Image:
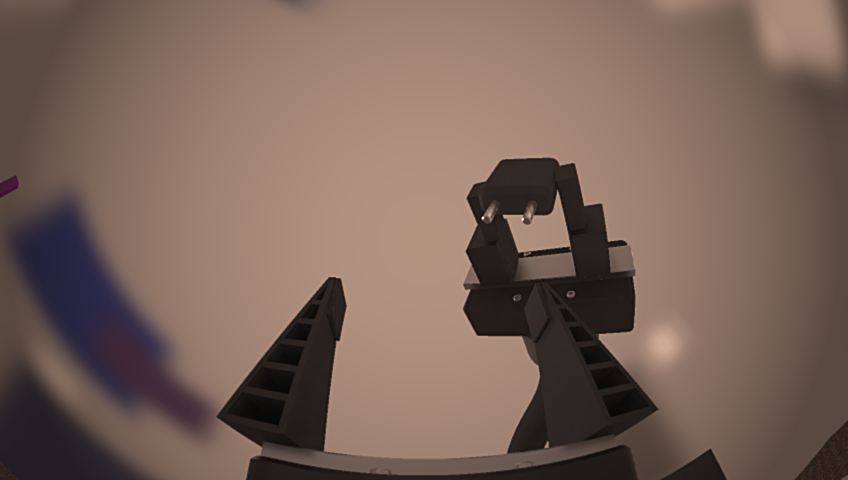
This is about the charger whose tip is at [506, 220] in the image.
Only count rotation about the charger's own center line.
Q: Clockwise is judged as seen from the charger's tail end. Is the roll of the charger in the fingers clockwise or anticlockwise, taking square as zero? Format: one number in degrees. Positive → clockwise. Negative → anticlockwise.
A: -9.6
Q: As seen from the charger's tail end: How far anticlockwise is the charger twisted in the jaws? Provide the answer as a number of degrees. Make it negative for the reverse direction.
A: 9.6
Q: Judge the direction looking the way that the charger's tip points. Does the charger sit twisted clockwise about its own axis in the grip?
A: No
